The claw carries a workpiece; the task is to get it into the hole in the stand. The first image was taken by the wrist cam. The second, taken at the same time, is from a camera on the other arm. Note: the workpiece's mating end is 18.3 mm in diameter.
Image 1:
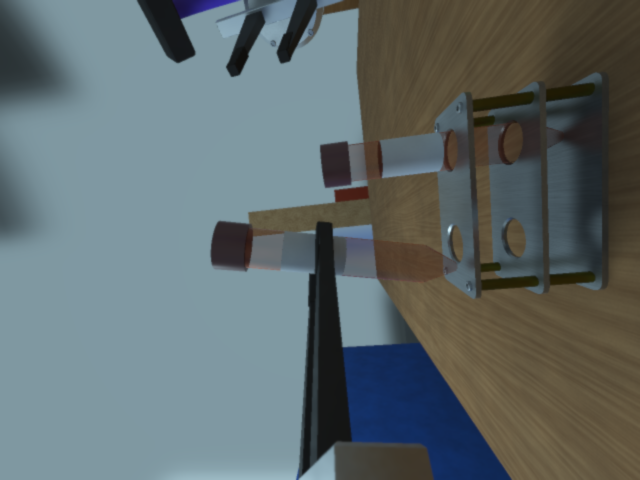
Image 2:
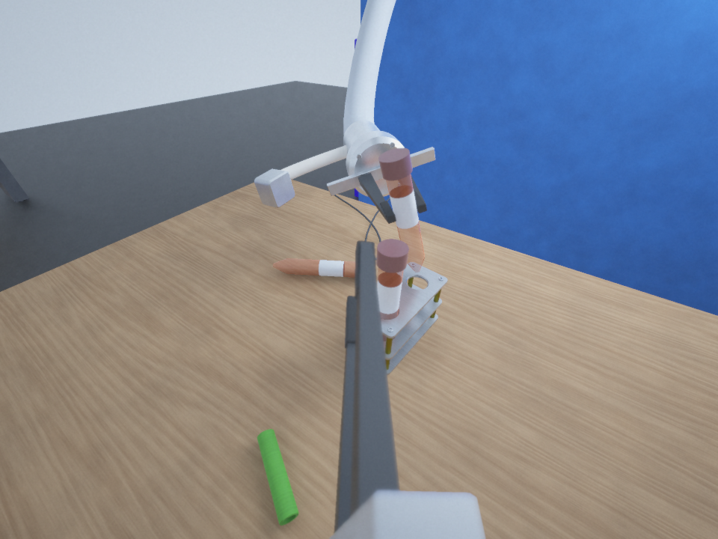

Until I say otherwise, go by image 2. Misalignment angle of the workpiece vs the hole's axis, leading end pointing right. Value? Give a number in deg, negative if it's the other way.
15
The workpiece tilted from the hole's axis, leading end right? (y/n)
yes
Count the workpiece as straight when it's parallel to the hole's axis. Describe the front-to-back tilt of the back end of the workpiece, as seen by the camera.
Leaning toward the camera
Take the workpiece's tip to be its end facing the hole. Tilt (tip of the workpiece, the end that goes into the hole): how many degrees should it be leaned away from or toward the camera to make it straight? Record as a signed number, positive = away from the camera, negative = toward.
-7°
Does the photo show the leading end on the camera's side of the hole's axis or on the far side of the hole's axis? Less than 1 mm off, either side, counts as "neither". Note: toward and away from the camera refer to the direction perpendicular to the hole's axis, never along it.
far side
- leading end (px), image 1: (454, 266)
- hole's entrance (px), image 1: (454, 243)
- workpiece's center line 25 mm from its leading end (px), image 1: (405, 262)
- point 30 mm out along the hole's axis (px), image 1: (394, 249)
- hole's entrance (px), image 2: (417, 282)
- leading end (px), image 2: (417, 270)
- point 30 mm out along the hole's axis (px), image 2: (421, 255)
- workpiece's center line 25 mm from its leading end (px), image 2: (413, 250)
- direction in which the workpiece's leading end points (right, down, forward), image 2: [0.27, 0.72, 0.64]
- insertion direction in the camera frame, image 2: [-0.01, 0.77, 0.63]
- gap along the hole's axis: 3 mm
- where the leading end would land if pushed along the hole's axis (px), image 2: (416, 273)
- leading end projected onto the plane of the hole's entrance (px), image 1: (461, 265)
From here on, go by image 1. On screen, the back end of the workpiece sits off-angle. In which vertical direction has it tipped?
Up
